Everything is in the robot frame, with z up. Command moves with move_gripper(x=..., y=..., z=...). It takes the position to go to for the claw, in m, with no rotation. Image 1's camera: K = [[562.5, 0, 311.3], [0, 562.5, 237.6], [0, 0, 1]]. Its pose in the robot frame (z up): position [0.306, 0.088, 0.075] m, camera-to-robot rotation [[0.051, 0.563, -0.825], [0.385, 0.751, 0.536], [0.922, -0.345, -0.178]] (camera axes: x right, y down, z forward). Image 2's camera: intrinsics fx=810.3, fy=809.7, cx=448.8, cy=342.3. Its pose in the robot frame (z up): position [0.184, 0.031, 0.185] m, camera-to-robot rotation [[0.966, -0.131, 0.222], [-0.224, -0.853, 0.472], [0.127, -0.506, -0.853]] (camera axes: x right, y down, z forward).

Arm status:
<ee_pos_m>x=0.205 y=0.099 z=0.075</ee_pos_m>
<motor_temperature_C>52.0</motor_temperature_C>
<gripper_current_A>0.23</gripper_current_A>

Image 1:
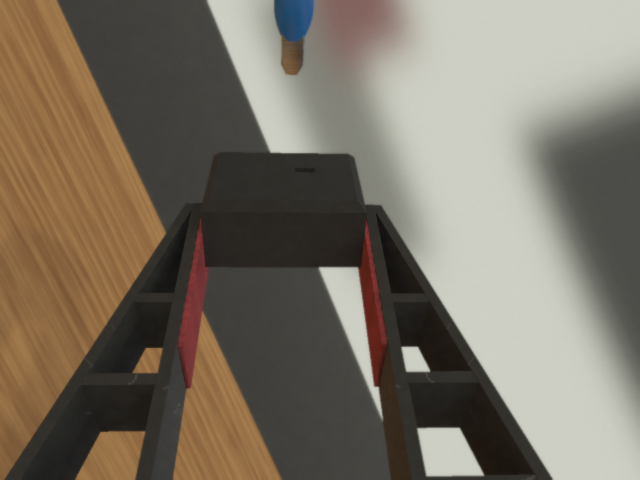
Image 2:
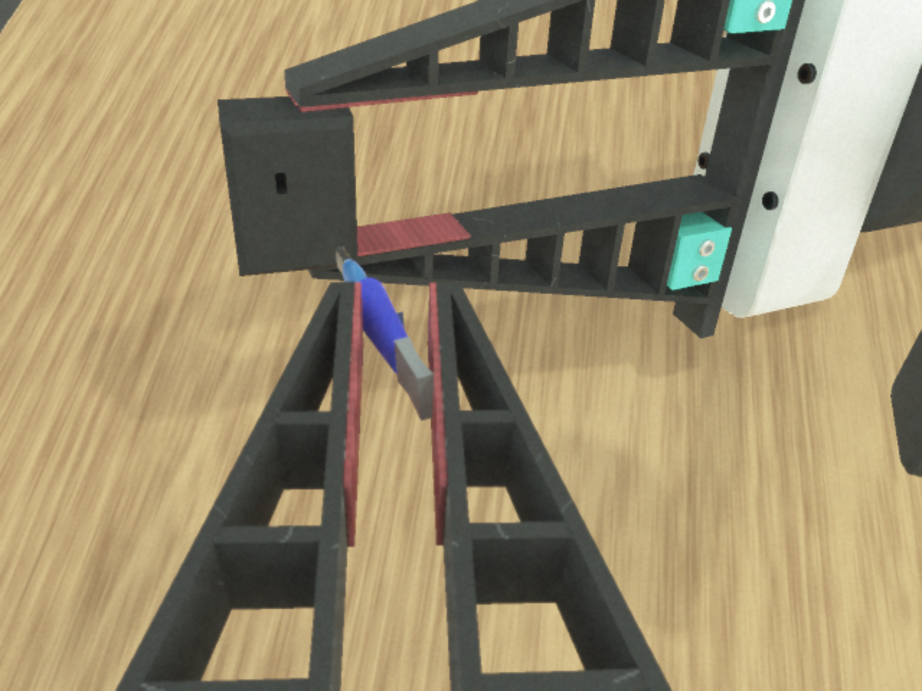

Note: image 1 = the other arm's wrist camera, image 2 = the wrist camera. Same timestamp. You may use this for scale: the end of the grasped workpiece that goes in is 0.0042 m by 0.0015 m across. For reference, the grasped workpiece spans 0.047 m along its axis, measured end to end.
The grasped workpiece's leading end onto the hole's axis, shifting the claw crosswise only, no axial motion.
move_gripper(x=0.197, y=0.100, z=0.078)
